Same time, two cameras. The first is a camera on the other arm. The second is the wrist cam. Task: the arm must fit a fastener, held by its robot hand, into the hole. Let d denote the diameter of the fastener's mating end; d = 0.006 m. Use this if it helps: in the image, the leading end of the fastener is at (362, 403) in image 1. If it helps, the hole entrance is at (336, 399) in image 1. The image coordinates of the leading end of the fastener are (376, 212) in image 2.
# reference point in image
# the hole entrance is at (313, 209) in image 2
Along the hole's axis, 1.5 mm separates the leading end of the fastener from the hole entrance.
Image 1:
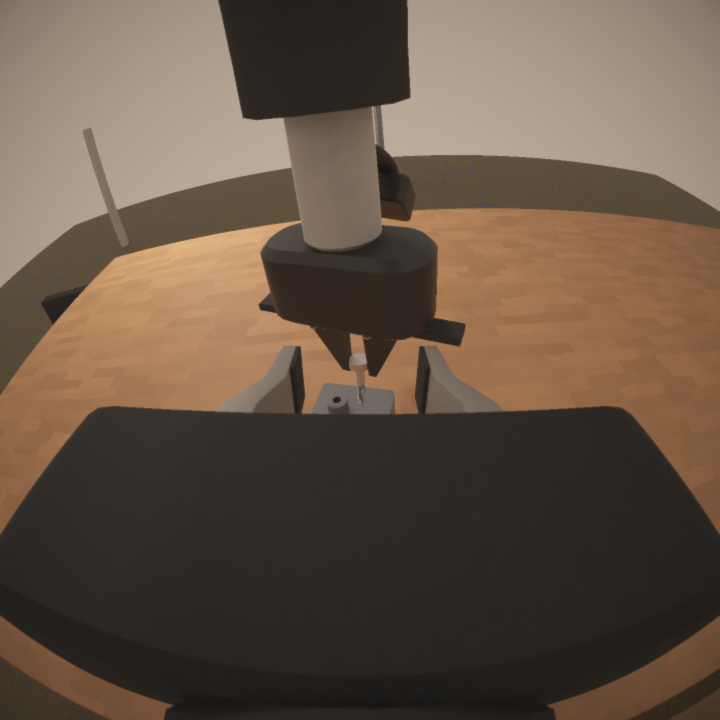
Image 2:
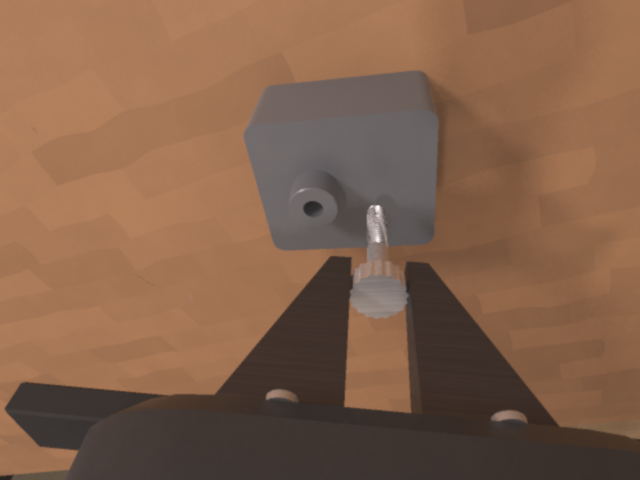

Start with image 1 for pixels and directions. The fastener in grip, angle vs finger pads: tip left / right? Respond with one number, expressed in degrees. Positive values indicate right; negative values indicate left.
0
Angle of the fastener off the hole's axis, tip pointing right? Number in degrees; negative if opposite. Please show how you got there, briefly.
Tip at (362, 403)
30 mm back along its center line: (360, 371)
If it were straight, that would be at (358, 374)
The difference has a component of 2.7 px right
At about 1.46 px/mm, that's 2.7 / 1.46 = 1.8 mm
Its rear end leans asin(1.8 / 30) = 3° that way, so its tip points left
So: -3
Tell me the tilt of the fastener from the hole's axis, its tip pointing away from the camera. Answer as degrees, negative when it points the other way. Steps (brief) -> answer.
Tip at (362, 403)
30 mm back along its center line: (360, 371)
If it were straight, that would be at (358, 374)
The difference has a component of 3.4 px away from the camera
At about 1.01 px/mm, that's 3.4 / 1.01 = 3.4 mm
Its rear end leans asin(3.4 / 30) = 7° that way, so its tip points toward the camera
So: -7
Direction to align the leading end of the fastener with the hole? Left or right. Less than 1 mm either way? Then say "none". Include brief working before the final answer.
Tip at (362, 403), hole at (336, 399)
Gap along the axis ≈ 1.5 mm
Pushed straight in, it lands at (362, 404)
Its miss has a component of 24.3 px right
Scale that way ≈ 1.34 px/mm
Offset = 24.3 / 1.34 = 18.1 mm
So: left
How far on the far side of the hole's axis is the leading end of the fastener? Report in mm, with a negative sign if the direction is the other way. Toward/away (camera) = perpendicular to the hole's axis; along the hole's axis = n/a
-9.3
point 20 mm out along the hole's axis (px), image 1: (332, 381)
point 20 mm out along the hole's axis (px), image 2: (306, 251)
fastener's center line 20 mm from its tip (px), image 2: (377, 249)
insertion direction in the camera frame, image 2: [0.09, -0.67, 0.74]
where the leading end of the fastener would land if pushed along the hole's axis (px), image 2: (376, 209)
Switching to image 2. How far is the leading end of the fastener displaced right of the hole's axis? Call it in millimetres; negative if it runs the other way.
20.3
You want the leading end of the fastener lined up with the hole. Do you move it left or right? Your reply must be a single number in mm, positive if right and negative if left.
-20.3
